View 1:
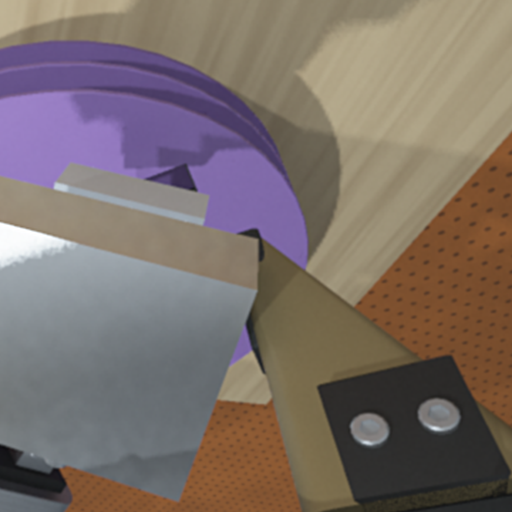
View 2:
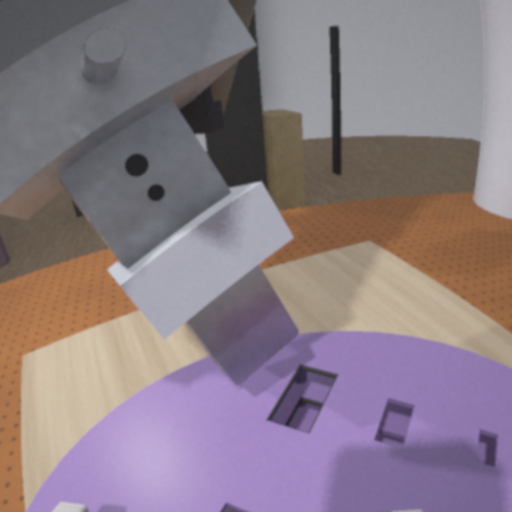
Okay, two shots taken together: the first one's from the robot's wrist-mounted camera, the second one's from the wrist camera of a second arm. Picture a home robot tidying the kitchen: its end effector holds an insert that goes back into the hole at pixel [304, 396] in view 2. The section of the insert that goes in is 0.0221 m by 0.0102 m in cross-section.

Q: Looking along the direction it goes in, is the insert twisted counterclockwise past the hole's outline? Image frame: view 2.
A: No.
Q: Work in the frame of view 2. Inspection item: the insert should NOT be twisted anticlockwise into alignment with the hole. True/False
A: False
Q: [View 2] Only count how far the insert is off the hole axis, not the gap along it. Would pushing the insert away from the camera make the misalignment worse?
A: Yes
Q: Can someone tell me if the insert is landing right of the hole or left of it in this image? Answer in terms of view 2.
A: It's landing left of it.
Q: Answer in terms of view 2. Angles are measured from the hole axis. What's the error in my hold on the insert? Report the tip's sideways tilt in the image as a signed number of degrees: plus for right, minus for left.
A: 25°
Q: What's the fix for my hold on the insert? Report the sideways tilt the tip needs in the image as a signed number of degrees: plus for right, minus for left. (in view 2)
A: -25°
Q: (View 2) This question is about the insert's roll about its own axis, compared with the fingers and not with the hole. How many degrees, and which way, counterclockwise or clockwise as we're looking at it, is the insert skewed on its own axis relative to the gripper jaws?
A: 33 degrees clockwise
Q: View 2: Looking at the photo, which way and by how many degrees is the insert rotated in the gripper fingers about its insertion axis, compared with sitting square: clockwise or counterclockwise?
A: clockwise, 33°
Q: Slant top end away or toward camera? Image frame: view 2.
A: toward
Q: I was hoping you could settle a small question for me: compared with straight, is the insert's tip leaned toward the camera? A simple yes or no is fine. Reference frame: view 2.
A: Yes
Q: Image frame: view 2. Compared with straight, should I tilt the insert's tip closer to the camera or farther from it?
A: Farther from the camera.
